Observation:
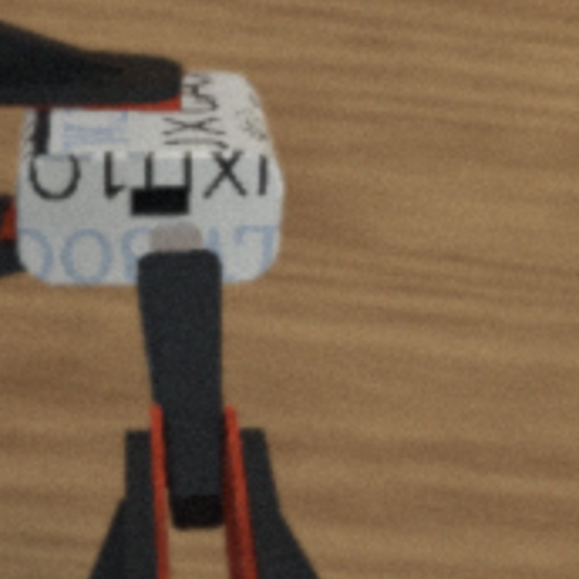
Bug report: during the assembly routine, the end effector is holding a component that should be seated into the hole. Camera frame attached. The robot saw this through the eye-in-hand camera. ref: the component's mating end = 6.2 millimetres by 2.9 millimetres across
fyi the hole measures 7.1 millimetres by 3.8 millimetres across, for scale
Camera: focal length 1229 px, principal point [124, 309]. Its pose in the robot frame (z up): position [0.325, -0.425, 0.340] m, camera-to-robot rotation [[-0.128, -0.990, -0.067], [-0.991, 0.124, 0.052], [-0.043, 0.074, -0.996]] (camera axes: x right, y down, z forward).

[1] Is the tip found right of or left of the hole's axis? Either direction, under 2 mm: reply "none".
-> none

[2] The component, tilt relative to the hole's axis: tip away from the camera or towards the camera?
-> towards

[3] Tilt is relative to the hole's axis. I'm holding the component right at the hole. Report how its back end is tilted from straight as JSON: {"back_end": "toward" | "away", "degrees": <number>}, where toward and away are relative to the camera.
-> {"back_end": "away", "degrees": 7}

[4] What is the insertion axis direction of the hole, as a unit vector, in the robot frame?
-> [0.48, 0.00, -0.88]

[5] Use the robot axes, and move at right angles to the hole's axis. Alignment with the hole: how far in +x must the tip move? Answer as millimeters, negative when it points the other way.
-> 0

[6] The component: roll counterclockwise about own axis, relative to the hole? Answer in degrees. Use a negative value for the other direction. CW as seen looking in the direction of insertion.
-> 3

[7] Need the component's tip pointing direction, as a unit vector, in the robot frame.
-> [0.58, -0.02, -0.81]

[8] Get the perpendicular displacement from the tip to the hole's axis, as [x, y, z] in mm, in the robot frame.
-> [0.0, 1.3, 0.0]
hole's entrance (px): [160, 201]
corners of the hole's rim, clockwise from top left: [132, 188], [189, 187], [188, 214], [132, 215]
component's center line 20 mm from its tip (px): [183, 338]
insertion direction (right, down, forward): [-0.02, -0.54, 0.84]
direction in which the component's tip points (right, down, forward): [-0.02, -0.64, 0.77]
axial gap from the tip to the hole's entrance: 8 mm
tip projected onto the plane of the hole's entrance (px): [171, 199]
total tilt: 7 deg
